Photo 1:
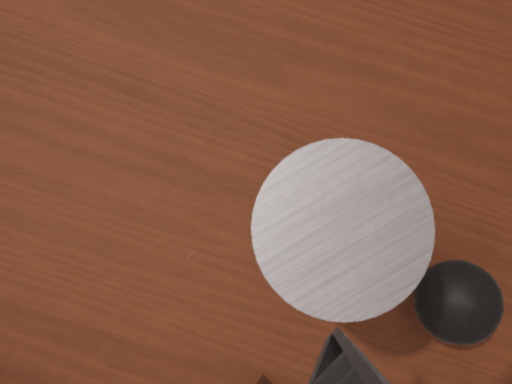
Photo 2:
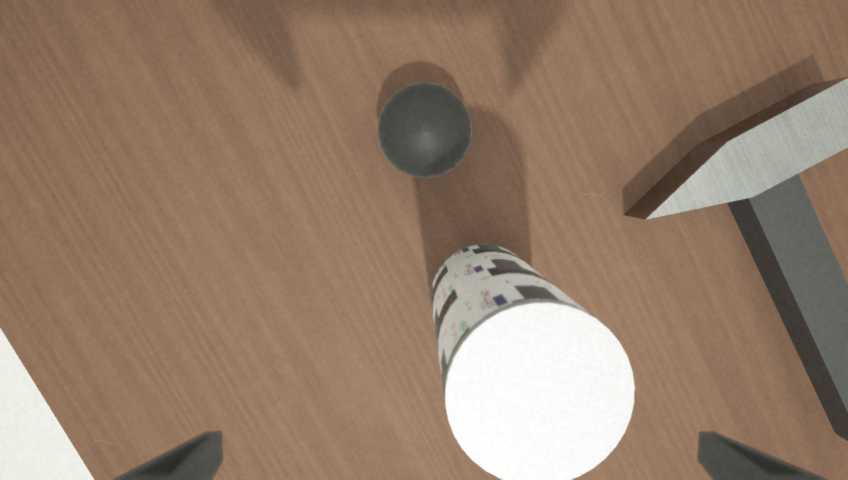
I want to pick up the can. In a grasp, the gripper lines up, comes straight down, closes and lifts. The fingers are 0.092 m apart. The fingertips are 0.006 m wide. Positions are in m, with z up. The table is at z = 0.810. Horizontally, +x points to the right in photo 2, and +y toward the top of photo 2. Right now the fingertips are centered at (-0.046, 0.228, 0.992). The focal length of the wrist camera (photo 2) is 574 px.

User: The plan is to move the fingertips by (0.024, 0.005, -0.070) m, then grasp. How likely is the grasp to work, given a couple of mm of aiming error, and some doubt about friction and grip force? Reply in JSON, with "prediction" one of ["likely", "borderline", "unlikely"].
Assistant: {"prediction": "borderline"}

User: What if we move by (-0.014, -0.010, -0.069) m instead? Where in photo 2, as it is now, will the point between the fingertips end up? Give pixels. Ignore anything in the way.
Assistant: (397, 371)

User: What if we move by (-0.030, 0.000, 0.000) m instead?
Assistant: (308, 447)
